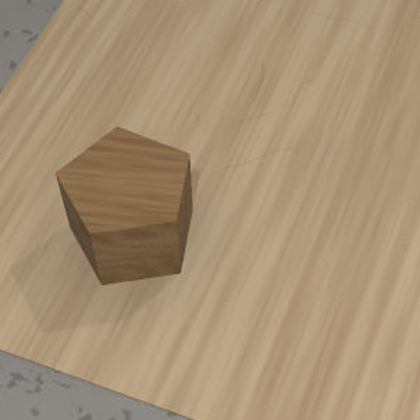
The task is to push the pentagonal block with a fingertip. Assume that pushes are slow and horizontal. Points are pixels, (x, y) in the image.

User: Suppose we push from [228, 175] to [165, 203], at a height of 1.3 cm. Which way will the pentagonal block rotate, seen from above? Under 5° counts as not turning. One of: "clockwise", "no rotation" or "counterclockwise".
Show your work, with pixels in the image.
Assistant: In the image, it goes mostly left.
The center of mass is at [130, 208]. Projected to the push's height, it's at [131, 217].
The push's line passes through the center of mass.
Pushing left, through the center of mass, slides it with almost no turn.
Answer: no rotation
